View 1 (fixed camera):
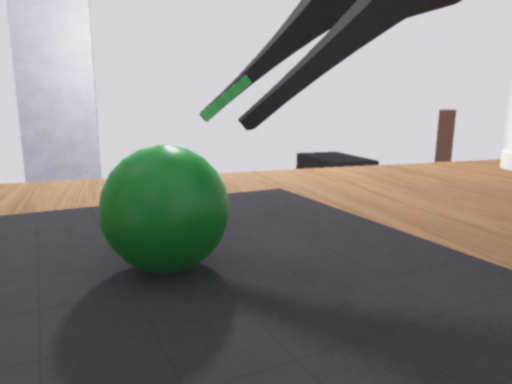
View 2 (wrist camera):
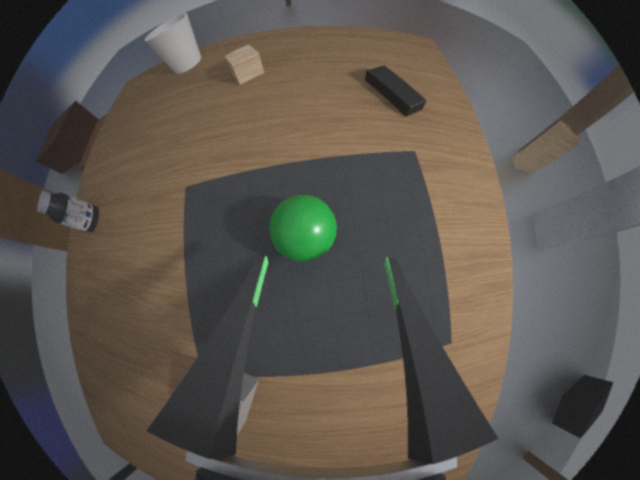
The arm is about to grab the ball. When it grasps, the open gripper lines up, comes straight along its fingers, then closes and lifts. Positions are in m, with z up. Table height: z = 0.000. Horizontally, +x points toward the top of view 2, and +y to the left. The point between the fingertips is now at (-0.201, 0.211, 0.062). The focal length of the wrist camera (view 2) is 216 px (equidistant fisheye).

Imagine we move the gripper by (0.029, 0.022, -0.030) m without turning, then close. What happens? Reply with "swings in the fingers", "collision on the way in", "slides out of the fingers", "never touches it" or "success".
success

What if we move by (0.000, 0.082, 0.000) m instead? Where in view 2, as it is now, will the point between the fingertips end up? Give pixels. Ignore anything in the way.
(207, 258)

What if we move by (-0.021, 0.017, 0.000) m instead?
(298, 294)
